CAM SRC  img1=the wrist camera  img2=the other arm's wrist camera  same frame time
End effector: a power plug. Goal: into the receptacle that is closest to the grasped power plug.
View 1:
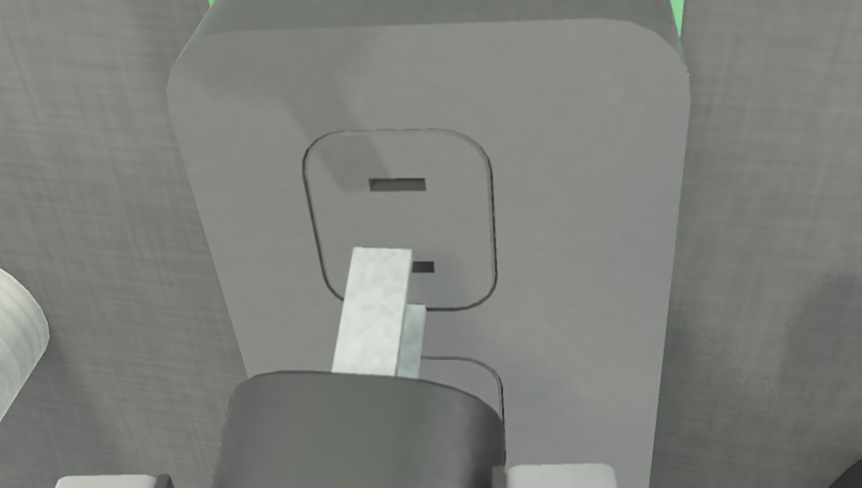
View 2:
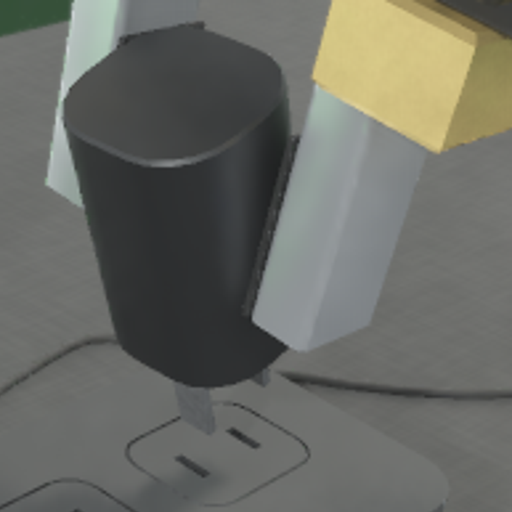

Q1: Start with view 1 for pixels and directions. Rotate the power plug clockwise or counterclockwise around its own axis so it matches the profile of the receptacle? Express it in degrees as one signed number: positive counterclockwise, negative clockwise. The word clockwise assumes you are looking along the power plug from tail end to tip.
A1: 1
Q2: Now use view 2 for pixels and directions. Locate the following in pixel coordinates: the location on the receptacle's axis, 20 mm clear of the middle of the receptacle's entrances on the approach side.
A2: (235, 343)
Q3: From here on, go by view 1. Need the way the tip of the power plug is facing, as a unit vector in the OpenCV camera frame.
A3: [0.11, -0.85, 0.51]
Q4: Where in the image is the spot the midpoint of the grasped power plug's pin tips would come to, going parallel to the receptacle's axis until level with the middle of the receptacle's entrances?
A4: (402, 227)
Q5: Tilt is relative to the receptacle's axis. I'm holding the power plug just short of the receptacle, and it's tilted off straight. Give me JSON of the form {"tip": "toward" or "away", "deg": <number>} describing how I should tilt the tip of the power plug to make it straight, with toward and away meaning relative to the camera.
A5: {"tip": "away", "deg": 20}
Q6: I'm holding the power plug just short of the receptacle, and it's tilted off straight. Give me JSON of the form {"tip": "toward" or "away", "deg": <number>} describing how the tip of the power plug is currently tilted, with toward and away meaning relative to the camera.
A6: {"tip": "toward", "deg": 20}
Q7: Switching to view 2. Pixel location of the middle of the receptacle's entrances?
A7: (218, 451)
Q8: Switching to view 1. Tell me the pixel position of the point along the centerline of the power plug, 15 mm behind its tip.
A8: (373, 402)
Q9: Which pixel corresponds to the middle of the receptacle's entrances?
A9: (402, 227)
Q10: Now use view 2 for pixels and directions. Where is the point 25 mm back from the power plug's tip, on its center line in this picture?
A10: (204, 278)
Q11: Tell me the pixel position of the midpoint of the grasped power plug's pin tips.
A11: (226, 402)
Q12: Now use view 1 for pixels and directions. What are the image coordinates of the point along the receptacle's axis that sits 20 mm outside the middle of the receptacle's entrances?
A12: (380, 345)
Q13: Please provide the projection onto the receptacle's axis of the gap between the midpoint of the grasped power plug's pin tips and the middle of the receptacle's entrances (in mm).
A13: 9.4
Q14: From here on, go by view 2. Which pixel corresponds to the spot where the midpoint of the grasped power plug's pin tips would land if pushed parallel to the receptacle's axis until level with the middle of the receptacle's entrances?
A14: (218, 451)
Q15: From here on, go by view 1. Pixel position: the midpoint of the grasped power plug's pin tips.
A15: (392, 278)
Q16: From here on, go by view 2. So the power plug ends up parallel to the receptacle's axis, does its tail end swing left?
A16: No
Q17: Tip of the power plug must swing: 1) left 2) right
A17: 1
